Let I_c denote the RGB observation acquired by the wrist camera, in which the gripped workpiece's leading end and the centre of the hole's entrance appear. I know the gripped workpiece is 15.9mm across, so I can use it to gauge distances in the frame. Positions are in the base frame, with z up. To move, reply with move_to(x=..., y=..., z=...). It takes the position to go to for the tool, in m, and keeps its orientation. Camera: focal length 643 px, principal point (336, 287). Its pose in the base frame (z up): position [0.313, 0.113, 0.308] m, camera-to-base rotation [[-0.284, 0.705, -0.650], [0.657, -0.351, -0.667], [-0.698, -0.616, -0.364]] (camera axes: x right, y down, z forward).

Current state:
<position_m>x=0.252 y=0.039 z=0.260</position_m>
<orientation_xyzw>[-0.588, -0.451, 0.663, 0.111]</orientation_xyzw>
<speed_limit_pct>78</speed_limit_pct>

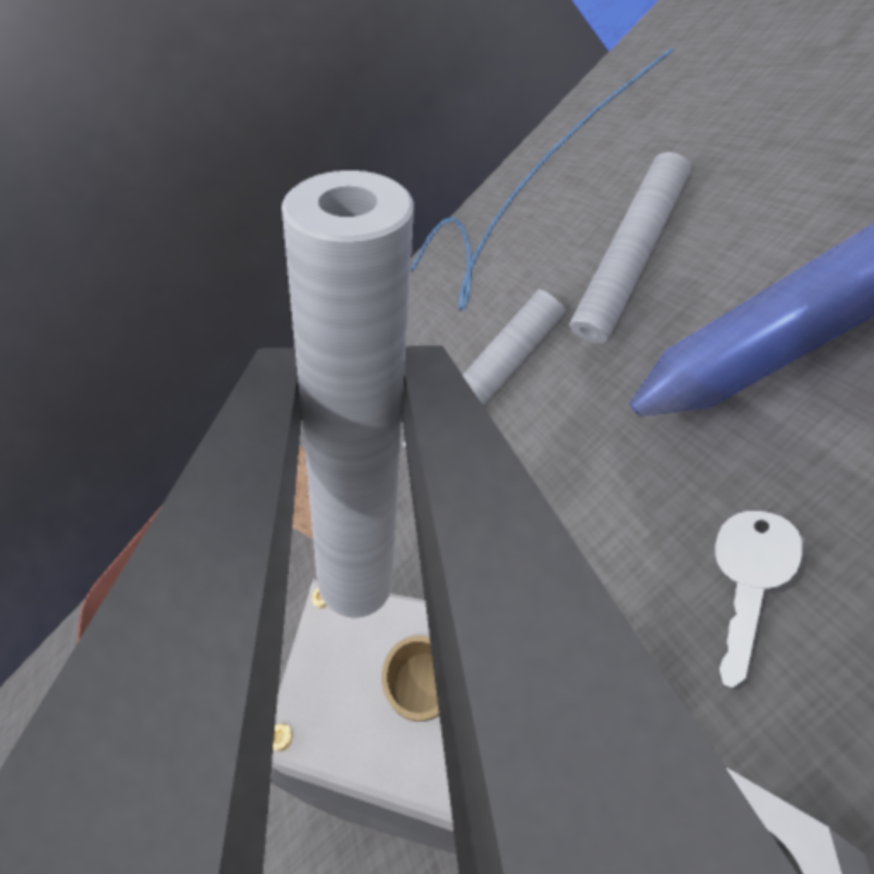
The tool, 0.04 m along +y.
move_to(x=0.252, y=0.079, z=0.260)
